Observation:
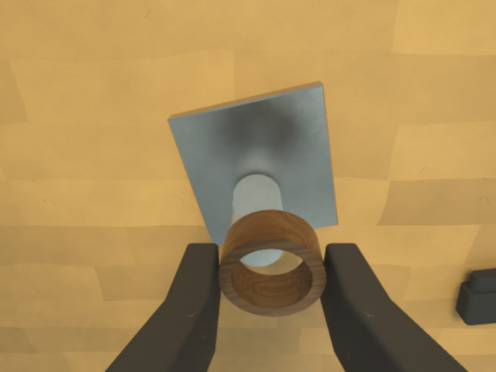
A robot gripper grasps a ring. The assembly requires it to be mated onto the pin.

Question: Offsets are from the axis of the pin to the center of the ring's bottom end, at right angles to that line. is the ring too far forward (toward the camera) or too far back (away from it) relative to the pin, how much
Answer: too far forward, 7.8 mm
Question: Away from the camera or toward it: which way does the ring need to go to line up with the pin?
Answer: away
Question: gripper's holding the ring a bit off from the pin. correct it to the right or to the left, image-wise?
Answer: to the left
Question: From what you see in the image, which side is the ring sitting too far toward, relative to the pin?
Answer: The right
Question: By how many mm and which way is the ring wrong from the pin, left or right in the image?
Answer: 4.8 mm right
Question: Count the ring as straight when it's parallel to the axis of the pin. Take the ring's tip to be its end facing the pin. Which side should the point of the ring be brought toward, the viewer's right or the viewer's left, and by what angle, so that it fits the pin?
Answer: The viewer's left, 2°
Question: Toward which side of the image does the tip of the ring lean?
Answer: Right
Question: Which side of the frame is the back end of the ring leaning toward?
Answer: Left
